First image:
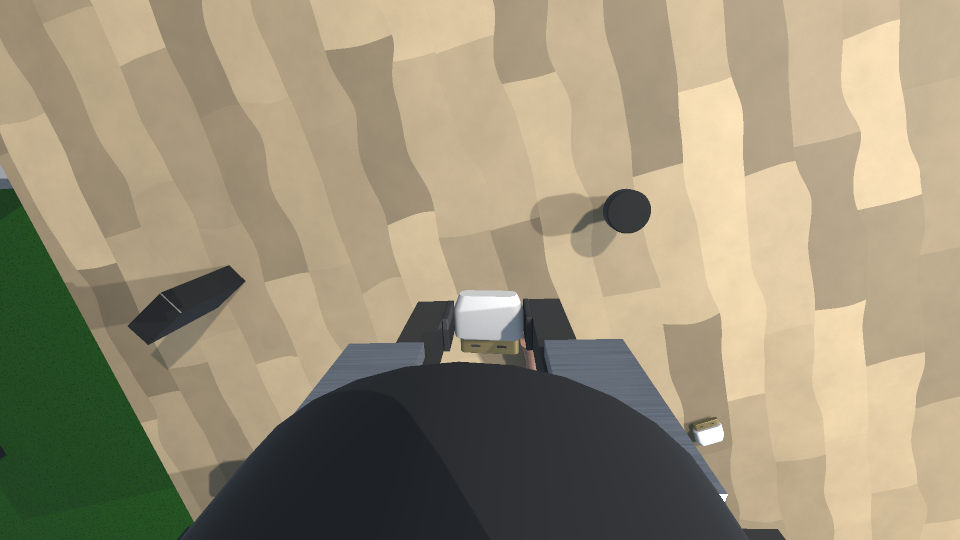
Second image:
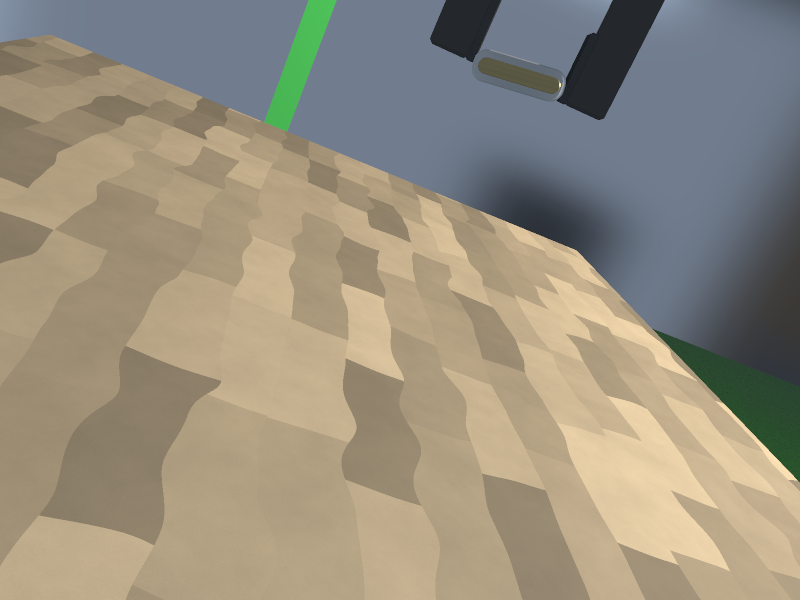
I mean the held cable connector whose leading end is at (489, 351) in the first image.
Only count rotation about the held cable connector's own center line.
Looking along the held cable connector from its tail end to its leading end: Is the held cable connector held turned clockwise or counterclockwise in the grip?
clockwise
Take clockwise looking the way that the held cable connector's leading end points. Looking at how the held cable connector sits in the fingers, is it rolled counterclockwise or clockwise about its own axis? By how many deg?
clockwise, 8°
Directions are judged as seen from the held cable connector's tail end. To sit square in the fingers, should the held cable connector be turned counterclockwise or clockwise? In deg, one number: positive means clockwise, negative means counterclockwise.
-8
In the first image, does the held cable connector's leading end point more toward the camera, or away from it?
away
